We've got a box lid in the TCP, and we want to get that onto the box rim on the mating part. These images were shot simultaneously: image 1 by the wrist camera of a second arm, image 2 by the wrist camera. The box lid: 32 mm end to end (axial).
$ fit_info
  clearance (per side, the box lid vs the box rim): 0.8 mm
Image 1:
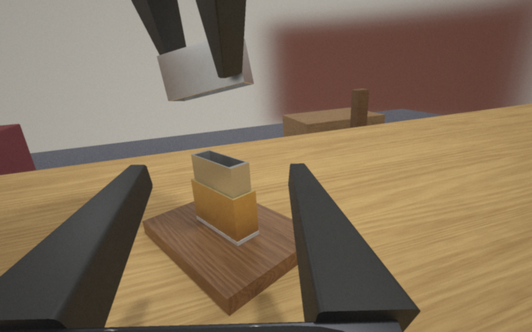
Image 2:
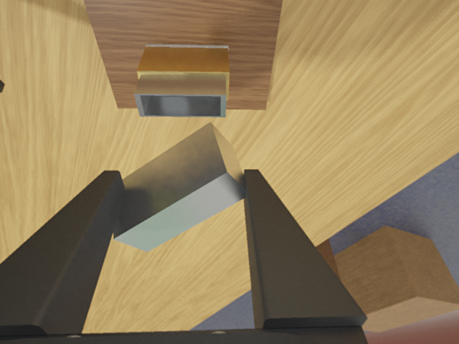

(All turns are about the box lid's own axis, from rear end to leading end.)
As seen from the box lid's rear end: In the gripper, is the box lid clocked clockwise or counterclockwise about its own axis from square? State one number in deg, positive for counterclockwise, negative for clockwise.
31
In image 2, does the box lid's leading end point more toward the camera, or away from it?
away
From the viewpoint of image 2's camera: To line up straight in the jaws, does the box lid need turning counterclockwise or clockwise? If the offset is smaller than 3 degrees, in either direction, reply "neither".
clockwise
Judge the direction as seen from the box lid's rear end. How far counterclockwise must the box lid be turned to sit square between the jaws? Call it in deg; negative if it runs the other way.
-31
